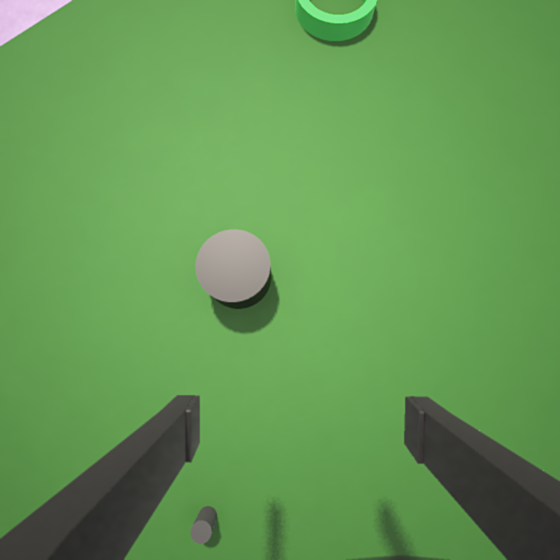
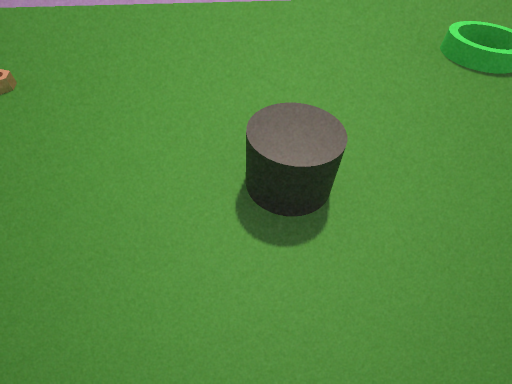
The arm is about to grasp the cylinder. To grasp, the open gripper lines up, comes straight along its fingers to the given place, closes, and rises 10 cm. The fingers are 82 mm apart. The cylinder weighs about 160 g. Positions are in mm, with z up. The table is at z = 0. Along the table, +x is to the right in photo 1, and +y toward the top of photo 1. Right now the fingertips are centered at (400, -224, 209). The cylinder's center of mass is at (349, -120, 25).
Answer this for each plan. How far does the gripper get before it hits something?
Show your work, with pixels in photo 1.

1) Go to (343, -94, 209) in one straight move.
Path of the gripper's tip: (302, 419) to (179, 131)
Height above the table: 209 mm to 209 mm
Nothing is in the way.
Answer: All the way
